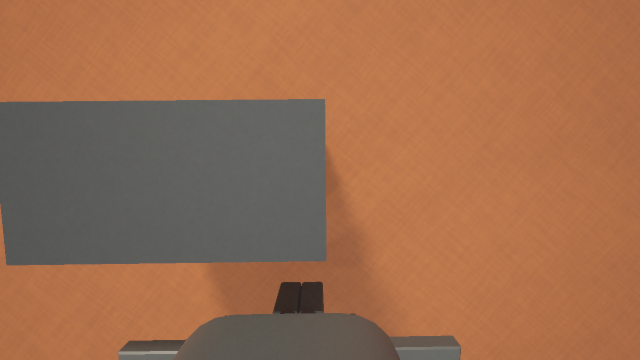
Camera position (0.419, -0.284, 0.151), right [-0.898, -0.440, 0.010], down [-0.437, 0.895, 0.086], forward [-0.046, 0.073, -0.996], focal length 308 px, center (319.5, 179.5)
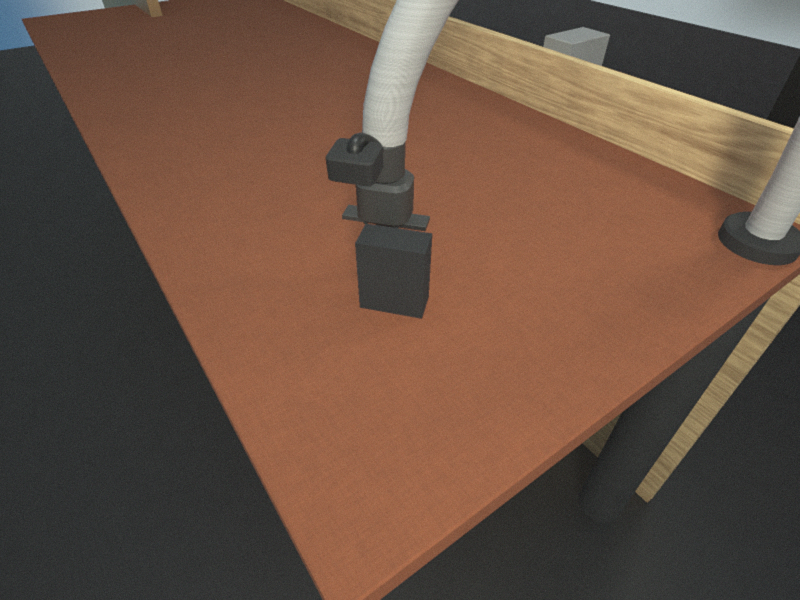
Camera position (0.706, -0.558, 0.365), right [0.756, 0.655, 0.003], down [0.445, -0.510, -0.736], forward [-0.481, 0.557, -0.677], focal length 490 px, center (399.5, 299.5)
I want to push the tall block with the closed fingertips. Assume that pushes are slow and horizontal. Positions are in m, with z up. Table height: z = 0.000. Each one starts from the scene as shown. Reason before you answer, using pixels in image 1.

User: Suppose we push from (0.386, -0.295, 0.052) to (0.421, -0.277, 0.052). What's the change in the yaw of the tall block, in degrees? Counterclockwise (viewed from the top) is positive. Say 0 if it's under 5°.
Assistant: Center of mass: (223, 171)
Path: (423, 168) to (301, 169)
Looking along the push, its line passes 0.001 m right of the center of mass.
That leaves almost no lever to turn it.
Answer: 0

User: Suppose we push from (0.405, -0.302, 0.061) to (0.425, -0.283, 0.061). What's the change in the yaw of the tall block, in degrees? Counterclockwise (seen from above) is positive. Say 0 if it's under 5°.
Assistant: Center of mass: (223, 171)
Path: (385, 119) to (294, 148)
The line of the push goes through the center of mass.
That leaves almost no lever to turn it.
Answer: 0

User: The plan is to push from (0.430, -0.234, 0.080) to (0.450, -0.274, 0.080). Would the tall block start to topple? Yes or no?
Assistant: Center of mass: (223, 171)
Path: (184, 320) to (174, 132)
The push is 0.080 m up, and the edge of the base is 0.017 m past the center of mass.
Tipping takes table friction over about 0.2, and most tables have more.
Answer: Yes
